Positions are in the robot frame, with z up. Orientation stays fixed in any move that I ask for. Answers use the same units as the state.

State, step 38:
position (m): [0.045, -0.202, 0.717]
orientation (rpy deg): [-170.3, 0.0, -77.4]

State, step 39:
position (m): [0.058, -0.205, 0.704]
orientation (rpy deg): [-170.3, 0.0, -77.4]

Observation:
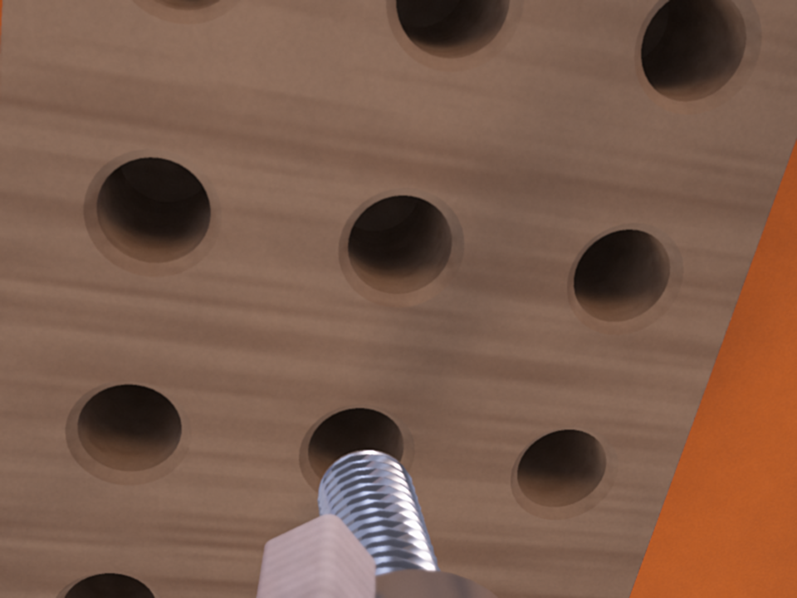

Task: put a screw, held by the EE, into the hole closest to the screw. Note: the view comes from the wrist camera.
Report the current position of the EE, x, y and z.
[0.058, -0.205, 0.704]
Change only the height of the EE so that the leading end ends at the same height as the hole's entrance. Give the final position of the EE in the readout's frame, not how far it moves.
[0.058, -0.205, 0.694]
